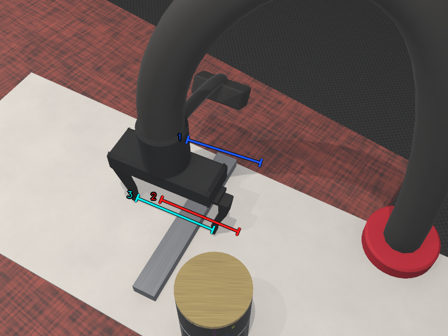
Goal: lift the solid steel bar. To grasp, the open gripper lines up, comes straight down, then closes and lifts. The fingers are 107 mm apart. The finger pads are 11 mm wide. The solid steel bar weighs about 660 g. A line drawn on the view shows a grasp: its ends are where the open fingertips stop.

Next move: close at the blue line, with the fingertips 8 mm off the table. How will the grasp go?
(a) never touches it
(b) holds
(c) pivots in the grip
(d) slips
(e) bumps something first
a
